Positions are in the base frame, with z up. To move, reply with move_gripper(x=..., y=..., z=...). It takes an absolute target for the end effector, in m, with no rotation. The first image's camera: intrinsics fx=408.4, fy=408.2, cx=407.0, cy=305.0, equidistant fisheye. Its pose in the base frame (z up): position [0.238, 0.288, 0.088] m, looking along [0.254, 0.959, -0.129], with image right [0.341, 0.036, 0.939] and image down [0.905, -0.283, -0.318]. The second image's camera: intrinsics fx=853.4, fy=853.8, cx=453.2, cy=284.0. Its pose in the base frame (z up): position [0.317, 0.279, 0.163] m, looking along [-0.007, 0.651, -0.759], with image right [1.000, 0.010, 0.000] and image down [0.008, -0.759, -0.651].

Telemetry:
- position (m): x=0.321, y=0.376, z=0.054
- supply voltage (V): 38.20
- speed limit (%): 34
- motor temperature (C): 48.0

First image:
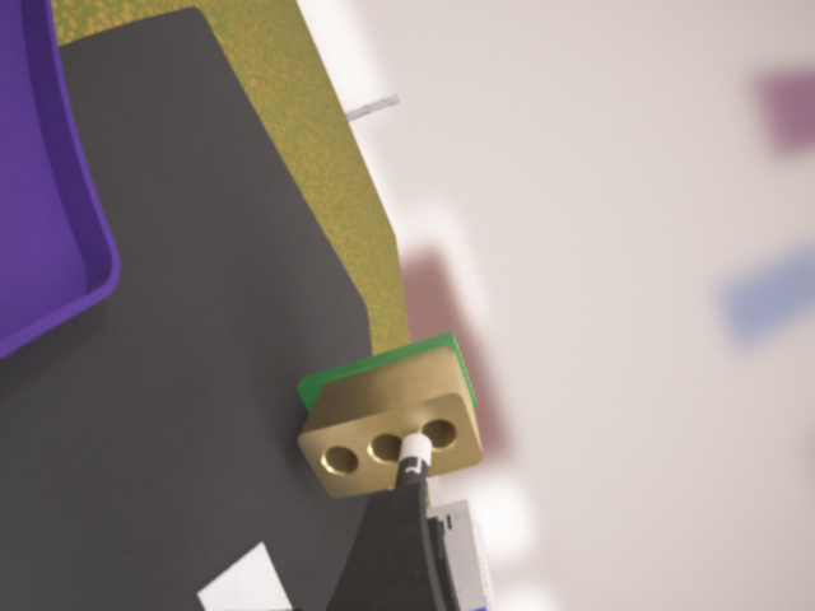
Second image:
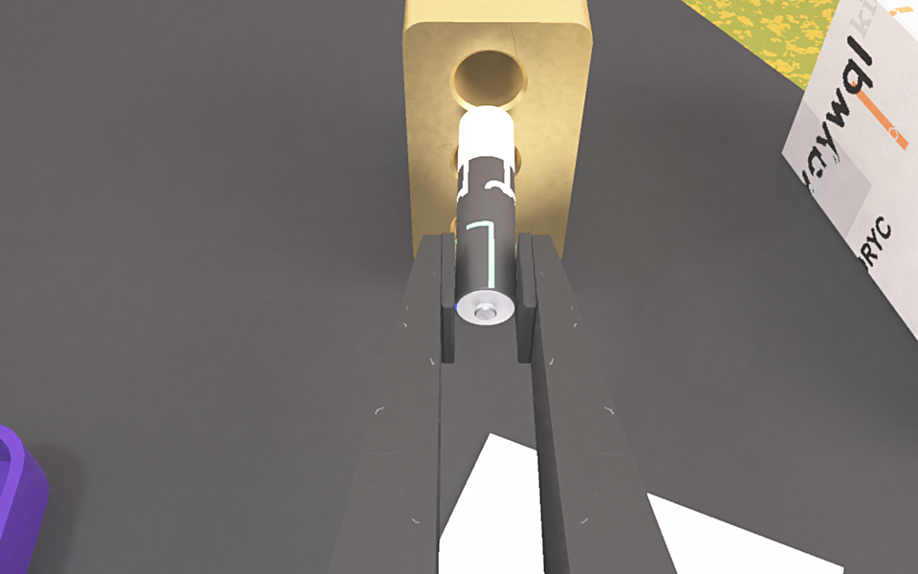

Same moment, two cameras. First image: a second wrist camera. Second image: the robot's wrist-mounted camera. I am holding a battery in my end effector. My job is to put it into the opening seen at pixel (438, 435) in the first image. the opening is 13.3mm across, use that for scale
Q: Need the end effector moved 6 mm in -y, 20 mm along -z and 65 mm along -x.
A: move_gripper(x=0.256, y=0.370, z=0.034)

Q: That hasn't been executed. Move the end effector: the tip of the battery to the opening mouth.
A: move_gripper(x=0.321, y=0.378, z=0.062)
